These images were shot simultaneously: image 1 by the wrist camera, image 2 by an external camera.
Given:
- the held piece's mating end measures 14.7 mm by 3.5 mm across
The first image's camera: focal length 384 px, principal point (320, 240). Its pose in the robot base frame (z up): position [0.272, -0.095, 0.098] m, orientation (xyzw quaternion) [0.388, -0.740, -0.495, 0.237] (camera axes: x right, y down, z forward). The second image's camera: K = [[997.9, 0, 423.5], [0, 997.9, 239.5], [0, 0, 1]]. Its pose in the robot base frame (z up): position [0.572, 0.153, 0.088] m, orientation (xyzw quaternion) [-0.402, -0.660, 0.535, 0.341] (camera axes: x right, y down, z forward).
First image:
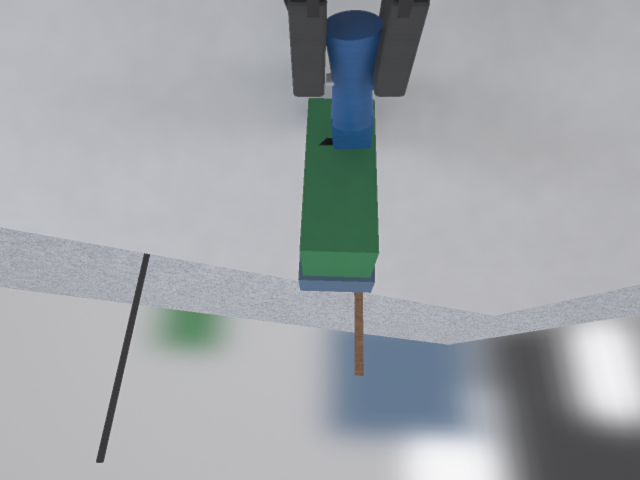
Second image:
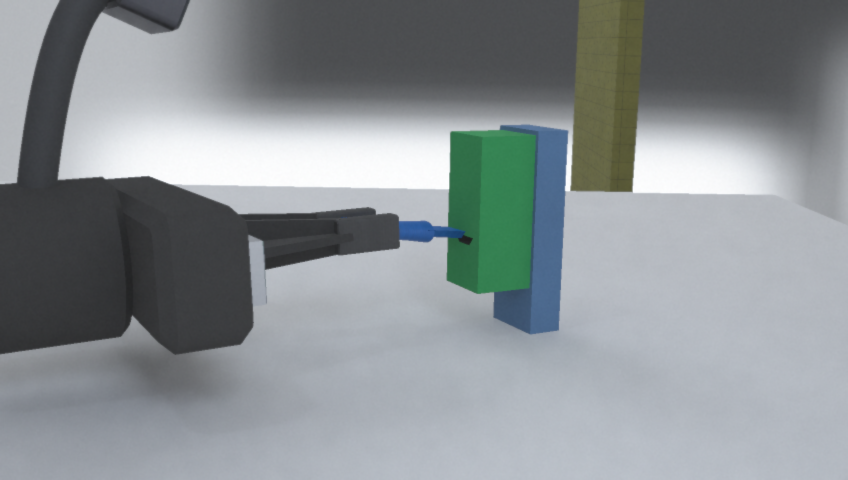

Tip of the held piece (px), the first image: (352, 145)
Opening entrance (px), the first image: (337, 141)
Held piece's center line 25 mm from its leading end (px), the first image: (352, 105)
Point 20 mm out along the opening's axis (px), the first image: (339, 105)
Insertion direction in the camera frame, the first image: [0.01, 0.40, 0.92]
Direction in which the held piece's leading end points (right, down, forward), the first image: [0.08, 0.29, 0.95]
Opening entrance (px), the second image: (464, 239)
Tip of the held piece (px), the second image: (456, 232)
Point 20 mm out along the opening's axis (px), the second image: (425, 242)
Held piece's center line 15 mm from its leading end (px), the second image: (428, 231)
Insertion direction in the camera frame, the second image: [0.88, -0.07, 0.46]
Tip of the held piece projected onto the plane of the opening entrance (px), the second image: (458, 232)
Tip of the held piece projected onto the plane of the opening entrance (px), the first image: (351, 146)

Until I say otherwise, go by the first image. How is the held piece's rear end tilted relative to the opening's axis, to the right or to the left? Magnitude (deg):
3° left

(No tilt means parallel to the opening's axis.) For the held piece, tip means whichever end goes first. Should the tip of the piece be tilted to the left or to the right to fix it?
The tip should be tilted to the left.

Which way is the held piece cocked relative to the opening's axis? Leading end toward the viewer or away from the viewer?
Away

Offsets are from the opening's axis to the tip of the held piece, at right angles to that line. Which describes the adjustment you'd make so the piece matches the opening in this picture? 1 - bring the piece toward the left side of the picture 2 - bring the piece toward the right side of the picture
1

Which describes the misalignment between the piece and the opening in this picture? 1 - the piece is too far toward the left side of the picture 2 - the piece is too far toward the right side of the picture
2

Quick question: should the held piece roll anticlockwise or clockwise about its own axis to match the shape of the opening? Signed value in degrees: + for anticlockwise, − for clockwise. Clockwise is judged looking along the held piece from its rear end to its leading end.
-1

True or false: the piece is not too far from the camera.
True

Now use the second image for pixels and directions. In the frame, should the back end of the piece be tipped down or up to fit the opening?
down

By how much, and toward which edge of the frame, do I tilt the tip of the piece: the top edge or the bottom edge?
6° toward the top edge
